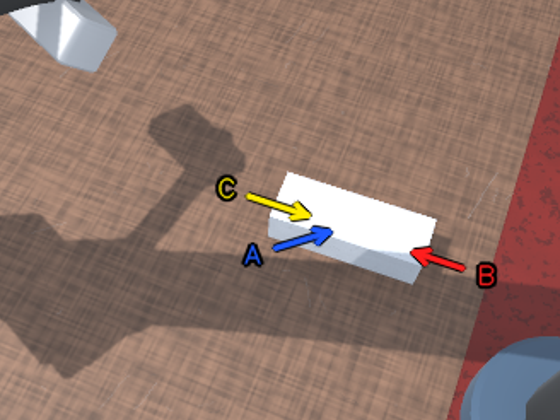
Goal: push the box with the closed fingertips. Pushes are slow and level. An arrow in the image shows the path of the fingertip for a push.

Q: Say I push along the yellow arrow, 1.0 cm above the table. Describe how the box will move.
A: It slides along with almost no turn.
